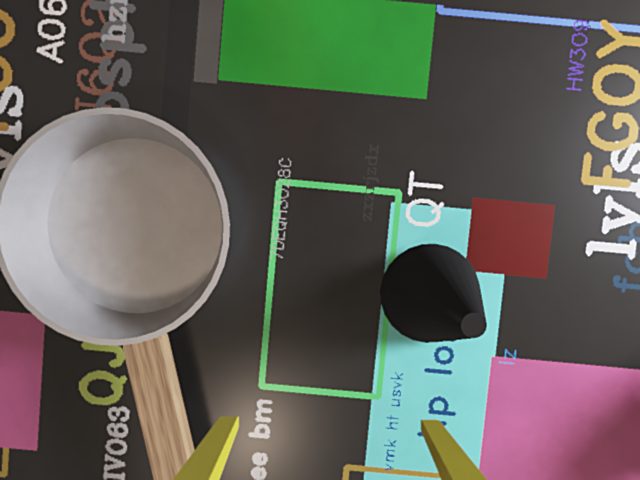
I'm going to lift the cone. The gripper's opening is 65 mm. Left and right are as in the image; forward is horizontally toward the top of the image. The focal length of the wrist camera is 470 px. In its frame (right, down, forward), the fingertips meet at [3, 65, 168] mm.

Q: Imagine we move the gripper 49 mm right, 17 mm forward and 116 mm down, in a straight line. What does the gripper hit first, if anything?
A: The cone

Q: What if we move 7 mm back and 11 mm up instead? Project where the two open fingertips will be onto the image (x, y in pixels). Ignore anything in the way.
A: [232, 454] and [427, 457]

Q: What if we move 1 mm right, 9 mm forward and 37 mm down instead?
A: [255, 364] and [404, 366]
